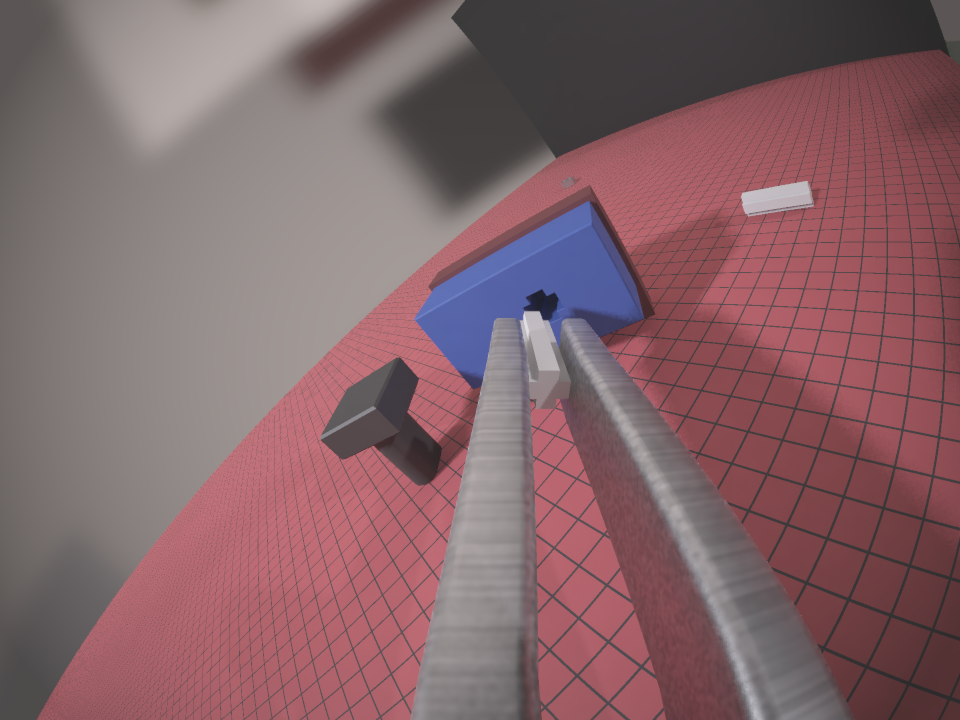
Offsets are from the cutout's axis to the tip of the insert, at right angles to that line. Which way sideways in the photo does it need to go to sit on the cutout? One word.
right

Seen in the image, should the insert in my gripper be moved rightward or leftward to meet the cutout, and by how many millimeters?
Rightward, 3.0 mm

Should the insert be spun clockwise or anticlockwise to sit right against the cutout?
anticlockwise

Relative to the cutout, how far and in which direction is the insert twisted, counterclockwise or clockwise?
It's twisted 34.9° clockwise.

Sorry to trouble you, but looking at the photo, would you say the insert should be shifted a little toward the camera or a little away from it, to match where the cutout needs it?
toward

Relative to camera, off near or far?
Far

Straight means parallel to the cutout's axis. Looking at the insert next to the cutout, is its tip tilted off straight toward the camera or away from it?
Its tip is tilted off away from the camera.

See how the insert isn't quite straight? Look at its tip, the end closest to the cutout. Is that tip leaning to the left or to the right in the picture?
Left
